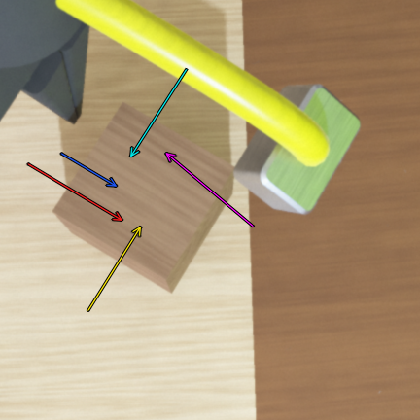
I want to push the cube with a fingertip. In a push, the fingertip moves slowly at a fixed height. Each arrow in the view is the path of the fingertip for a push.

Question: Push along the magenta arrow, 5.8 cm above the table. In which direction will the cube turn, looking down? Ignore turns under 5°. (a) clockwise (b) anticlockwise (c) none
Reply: b
